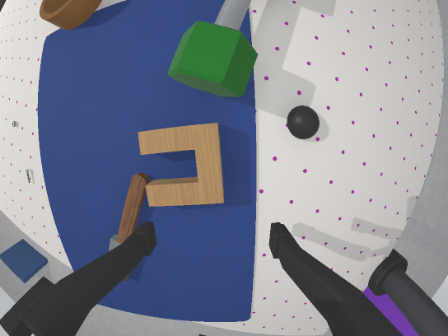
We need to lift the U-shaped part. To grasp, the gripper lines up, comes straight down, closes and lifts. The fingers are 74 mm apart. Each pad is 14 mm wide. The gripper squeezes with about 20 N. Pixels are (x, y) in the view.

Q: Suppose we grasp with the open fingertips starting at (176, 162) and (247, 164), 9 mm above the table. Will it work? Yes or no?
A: Yes
